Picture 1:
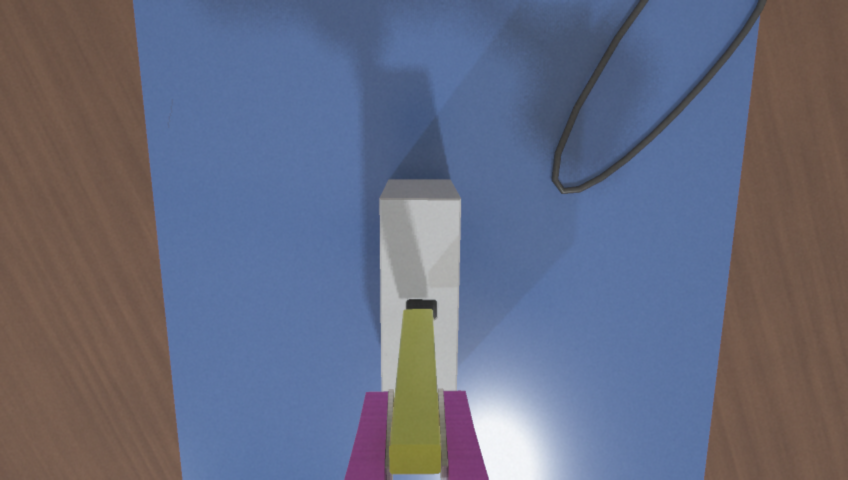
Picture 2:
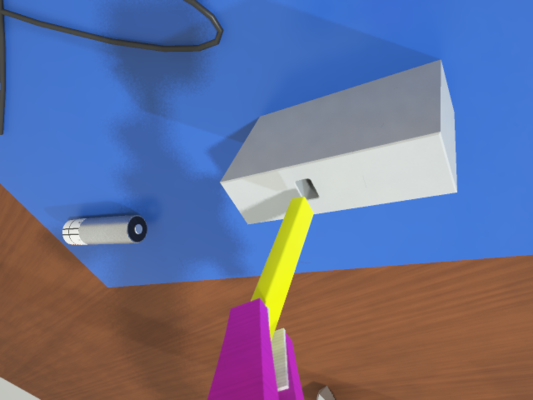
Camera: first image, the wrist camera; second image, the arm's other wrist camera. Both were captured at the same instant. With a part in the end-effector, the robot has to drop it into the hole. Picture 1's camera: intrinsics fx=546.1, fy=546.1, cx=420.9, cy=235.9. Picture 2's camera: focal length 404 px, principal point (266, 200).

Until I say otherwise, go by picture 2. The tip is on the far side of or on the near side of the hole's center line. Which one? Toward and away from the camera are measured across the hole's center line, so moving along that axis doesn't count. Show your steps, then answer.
Picture 2: tip at (302, 206), hole at (306, 189)
Picture 1: tip at (417, 318), hole at (421, 309)
Let g be the gap along the axis, d the offset away from picture 2's camera, and s the offset to the right in picture 2
s ≈ 0.6 mm
In picture 2 it looks 6.5 mm out along the axis: 0.68 g + 0.73 d = 6.5
In picture 1 it looks 2.7 mm out along the axis: 0.34 g - 0.61 d + 0.72 s = 2.7
Solving: g = 8.5 mm, d = 1.0 mm
=> far side
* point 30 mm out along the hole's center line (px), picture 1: (422, 346)
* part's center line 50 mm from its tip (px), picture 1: (416, 396)
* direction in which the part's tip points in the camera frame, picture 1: [0.00, -0.20, 0.98]
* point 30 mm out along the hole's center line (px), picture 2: (286, 245)
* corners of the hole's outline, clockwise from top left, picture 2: (294, 181), (309, 178), (319, 198), (304, 200)
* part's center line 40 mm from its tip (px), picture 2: (271, 291)
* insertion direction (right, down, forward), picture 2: [0.30, -0.66, 0.69]
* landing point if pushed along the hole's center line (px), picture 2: (307, 192)
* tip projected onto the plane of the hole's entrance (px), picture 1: (417, 309)
